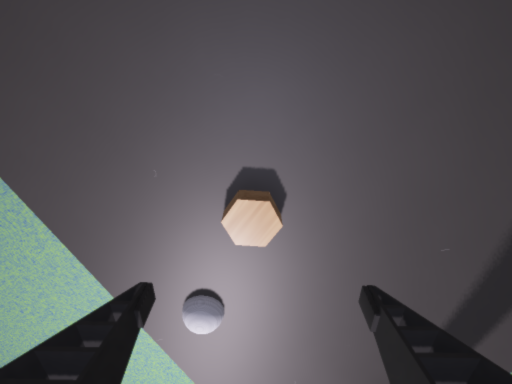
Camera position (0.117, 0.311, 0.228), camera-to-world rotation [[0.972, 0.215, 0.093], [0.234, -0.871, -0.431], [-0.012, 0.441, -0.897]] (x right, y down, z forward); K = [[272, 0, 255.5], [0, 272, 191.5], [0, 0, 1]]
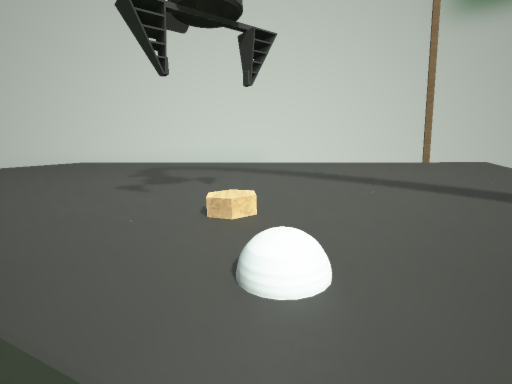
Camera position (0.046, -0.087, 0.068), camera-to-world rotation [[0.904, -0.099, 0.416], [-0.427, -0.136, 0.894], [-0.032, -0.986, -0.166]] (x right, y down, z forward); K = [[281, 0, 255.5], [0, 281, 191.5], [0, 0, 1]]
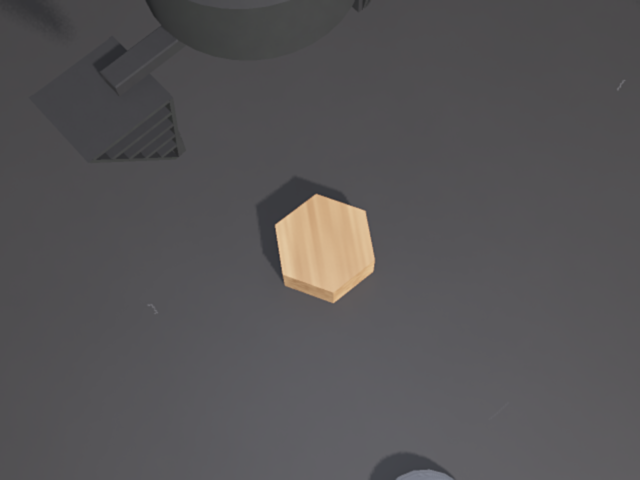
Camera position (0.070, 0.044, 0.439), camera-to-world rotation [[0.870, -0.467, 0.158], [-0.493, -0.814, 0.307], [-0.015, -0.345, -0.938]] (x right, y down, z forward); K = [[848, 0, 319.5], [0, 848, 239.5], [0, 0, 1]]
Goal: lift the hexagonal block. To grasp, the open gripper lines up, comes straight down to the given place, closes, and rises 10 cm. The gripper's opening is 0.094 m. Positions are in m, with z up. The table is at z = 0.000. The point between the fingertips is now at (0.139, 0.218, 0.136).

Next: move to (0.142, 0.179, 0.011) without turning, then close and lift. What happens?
It's held firmly, and lifts cleanly.

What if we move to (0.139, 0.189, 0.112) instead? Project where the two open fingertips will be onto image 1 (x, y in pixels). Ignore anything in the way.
(165, 294) and (326, 297)

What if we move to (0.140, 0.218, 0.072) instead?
(190, 217) and (330, 219)

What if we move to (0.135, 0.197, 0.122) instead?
(153, 296) and (328, 299)
